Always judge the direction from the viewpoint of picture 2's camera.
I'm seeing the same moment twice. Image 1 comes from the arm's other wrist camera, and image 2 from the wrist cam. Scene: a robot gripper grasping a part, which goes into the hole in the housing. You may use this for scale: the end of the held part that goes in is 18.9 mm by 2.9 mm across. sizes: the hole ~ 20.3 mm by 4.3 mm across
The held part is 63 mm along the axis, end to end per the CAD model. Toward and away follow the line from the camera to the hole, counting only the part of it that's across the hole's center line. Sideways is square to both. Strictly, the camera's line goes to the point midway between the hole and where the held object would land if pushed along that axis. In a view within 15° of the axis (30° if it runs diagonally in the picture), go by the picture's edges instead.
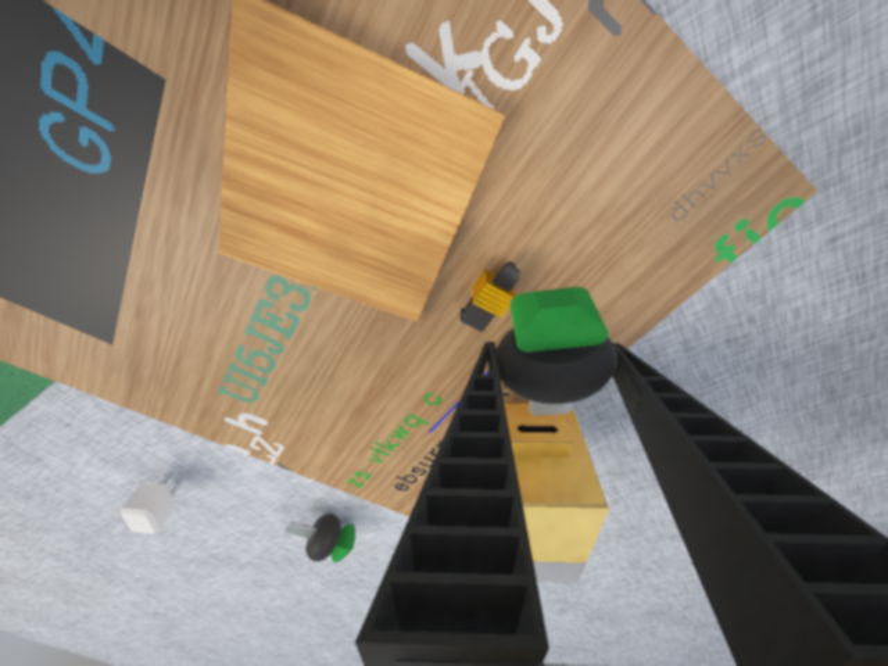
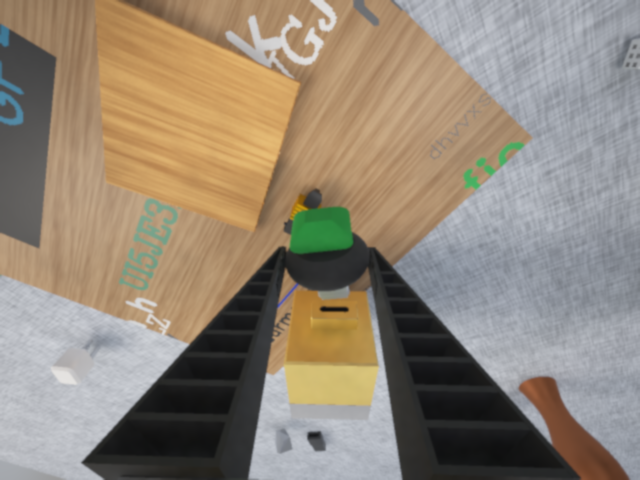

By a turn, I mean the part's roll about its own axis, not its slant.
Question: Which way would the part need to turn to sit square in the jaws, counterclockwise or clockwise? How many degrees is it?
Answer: clockwise, 1°
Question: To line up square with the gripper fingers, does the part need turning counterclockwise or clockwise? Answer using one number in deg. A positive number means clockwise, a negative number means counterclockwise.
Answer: 1
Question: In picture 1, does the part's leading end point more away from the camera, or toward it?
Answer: away
